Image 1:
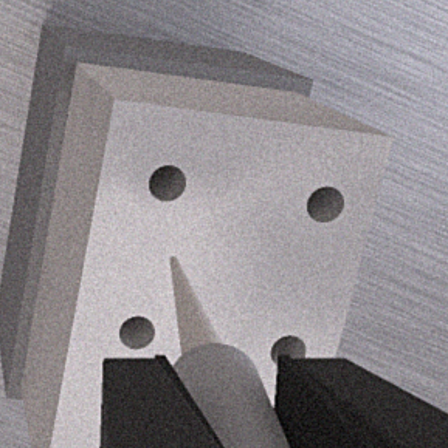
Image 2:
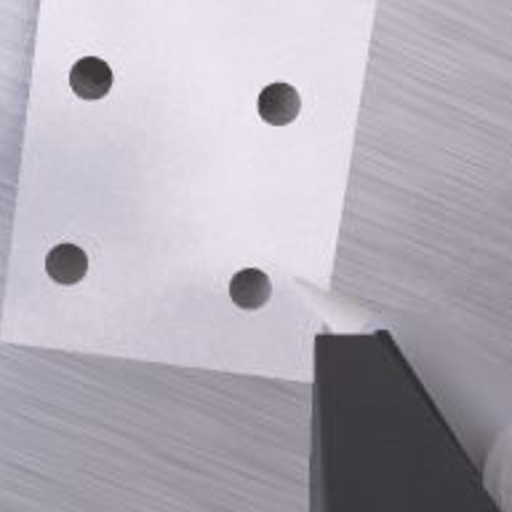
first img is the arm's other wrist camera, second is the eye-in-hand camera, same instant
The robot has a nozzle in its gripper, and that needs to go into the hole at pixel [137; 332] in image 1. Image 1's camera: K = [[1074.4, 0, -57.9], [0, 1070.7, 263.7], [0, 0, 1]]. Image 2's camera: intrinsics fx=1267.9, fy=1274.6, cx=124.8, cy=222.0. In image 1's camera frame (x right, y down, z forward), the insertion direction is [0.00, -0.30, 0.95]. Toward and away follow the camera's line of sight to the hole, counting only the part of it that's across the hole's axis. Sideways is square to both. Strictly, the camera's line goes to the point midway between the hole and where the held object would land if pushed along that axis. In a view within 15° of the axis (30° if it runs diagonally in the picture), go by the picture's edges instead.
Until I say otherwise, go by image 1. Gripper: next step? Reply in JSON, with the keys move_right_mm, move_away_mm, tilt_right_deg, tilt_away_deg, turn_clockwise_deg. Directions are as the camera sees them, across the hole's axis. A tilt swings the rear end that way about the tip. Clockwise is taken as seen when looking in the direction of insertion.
{"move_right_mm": -13.0, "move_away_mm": 21.1, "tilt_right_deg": 6, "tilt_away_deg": 1, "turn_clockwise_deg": 0}
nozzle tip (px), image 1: (173, 259)
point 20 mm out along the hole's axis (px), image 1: (155, 370)
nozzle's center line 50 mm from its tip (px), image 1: (211, 380)
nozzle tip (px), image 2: (295, 281)
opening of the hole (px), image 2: (278, 104)
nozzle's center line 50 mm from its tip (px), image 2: (397, 358)
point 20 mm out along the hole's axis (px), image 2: (294, 113)
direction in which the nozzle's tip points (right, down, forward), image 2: [-0.10, -0.13, 0.99]
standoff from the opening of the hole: 28.1 mm
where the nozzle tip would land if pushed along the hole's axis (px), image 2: (274, 247)
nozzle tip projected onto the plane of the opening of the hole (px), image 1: (145, 219)
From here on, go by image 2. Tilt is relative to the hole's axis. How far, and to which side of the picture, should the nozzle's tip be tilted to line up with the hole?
6° to the right
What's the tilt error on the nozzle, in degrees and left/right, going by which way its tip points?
6° left
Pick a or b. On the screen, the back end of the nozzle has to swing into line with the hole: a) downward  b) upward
a
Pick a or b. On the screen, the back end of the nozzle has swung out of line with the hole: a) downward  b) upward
b
